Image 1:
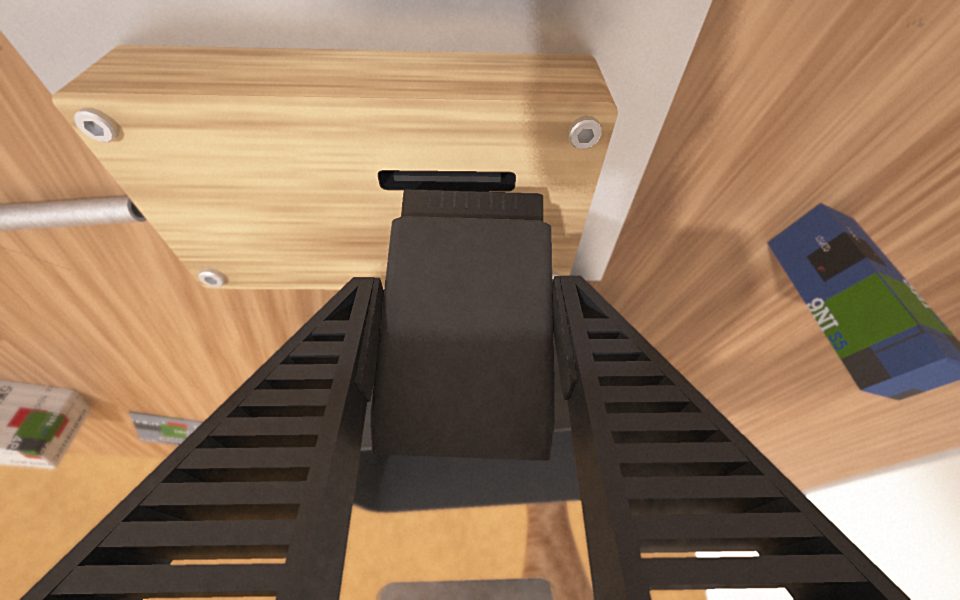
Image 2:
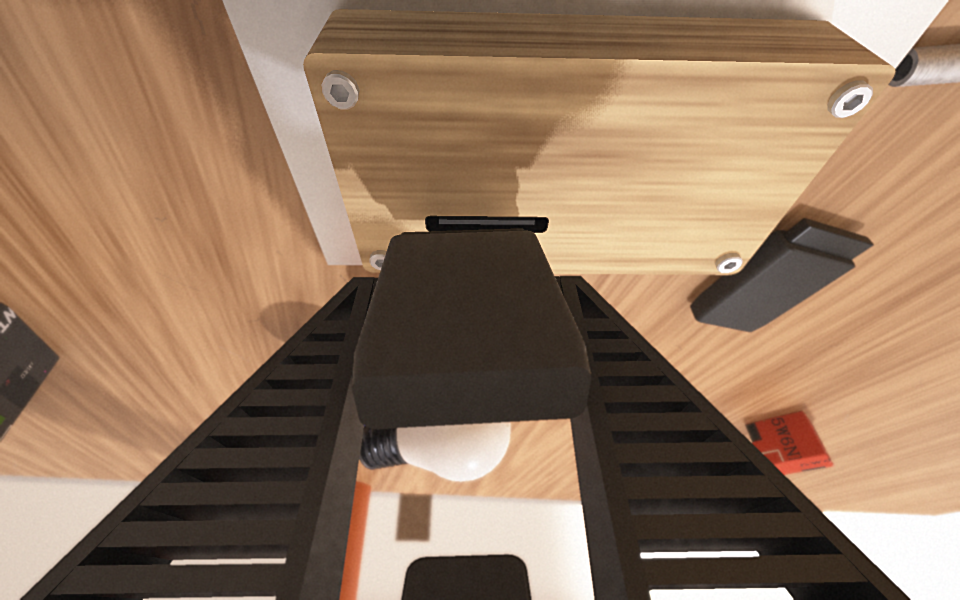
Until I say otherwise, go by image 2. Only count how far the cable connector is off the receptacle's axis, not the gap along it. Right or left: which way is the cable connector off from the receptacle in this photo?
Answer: It's off to the left.

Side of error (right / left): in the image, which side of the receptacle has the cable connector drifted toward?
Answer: Left

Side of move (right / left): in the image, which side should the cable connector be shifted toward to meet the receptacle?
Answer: Right

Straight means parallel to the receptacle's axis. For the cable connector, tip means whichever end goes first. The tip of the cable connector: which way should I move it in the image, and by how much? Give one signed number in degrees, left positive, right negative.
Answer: -3°

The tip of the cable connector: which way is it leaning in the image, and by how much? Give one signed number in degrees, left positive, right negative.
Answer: 3°

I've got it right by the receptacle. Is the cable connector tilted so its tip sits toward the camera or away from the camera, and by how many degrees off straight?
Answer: Tip away from the camera, 20°

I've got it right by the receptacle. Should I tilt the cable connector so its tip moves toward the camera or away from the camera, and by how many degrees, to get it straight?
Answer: Tip toward the camera, 20°

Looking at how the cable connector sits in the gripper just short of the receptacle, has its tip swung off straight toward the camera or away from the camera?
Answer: Its tip has swung 20° away from the camera.
